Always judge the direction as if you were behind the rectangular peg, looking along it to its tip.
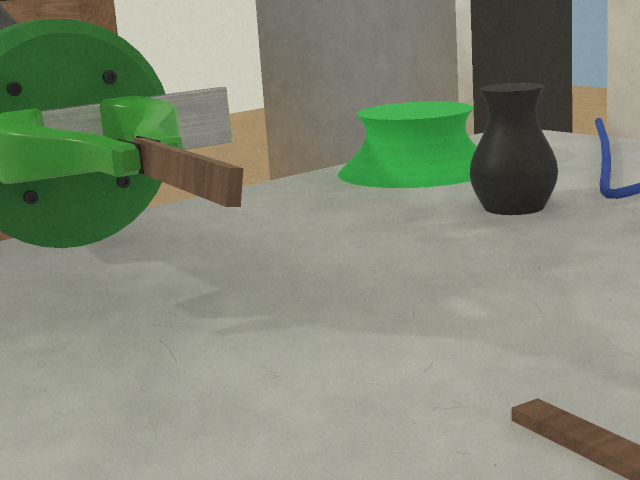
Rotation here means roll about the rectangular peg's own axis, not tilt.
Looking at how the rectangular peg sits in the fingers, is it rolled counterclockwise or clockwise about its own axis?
Counterclockwise
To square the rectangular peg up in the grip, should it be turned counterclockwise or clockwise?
Clockwise
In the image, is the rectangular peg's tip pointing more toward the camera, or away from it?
Toward
